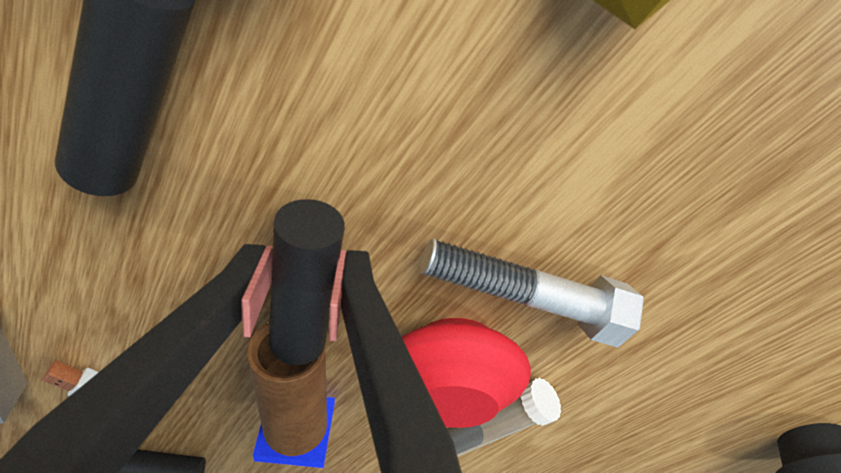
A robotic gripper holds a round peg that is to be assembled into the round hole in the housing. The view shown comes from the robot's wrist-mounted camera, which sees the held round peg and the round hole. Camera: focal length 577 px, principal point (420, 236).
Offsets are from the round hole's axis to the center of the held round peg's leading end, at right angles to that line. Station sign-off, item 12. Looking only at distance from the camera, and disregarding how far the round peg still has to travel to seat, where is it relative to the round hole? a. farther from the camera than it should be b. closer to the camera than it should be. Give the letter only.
a
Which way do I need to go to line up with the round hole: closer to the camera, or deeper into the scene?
Closer to the camera.
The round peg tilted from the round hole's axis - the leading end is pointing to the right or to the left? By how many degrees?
6° left
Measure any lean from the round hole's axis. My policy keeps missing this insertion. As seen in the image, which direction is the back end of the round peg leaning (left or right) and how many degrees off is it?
Right, 6 degrees
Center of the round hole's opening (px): (286, 347)
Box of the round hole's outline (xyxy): [257, 323, 315, 373]
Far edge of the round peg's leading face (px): (295, 317)
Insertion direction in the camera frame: [-0.11, 0.69, 0.72]
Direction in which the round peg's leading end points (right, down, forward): [-0.21, 0.68, 0.70]
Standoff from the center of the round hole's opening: 2.3 mm
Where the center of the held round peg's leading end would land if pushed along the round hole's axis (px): (297, 344)
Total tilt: 6°
